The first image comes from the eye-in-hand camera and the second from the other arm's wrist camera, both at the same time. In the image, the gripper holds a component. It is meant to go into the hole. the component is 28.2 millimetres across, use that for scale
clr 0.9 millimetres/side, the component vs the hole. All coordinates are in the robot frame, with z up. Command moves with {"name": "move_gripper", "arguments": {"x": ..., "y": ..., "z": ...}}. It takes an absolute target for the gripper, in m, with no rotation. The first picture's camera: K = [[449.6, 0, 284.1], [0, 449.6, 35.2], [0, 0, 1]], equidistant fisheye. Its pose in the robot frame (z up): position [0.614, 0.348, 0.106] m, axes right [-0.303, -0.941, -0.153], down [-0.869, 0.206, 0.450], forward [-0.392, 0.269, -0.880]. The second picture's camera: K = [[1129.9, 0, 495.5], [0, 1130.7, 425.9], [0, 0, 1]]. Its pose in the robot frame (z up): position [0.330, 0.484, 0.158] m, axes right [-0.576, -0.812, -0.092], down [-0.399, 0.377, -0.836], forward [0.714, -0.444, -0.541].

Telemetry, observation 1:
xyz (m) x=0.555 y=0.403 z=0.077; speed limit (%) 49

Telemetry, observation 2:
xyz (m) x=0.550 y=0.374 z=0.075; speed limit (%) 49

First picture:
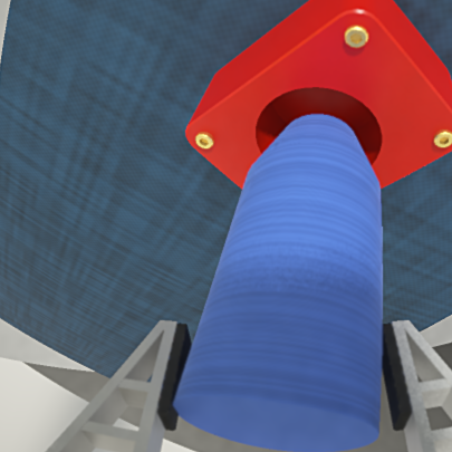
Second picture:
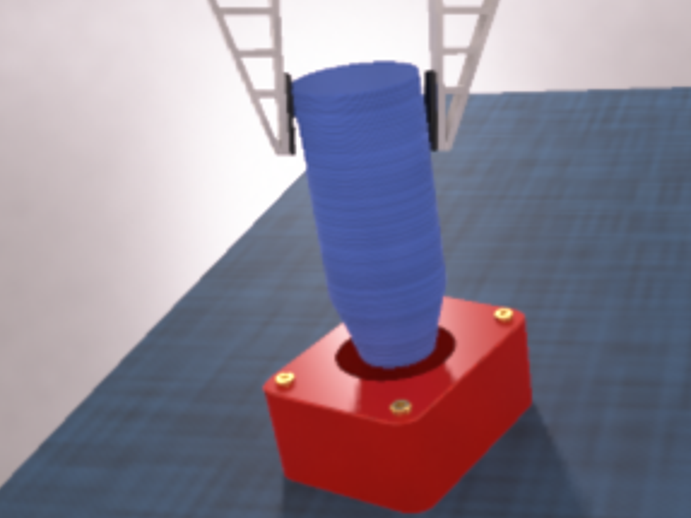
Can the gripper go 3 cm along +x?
{"name": "move_gripper", "arguments": {"x": 0.580, "y": 0.374, "z": 0.075}}
